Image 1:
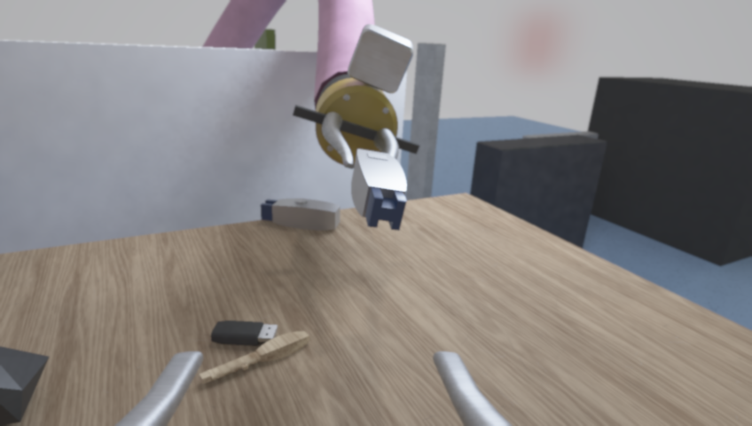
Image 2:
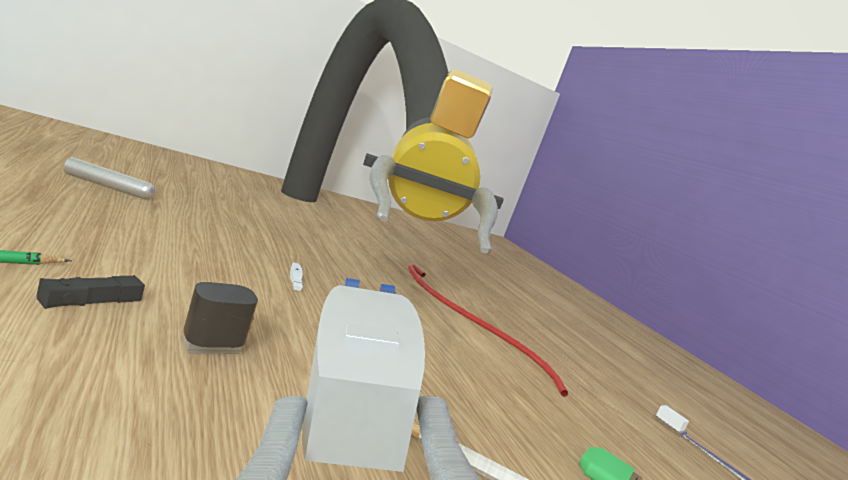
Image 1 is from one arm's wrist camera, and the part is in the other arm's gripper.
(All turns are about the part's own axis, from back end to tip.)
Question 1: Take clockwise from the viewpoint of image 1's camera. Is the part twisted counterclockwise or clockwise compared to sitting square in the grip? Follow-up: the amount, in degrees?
counterclockwise, 8°
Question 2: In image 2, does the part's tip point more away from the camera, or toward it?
away
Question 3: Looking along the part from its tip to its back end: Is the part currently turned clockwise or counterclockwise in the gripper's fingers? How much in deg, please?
counterclockwise, 8°
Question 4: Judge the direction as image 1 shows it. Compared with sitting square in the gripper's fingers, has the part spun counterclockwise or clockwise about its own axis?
counterclockwise
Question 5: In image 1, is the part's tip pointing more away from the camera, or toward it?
toward
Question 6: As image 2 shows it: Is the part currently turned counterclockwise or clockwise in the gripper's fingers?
clockwise
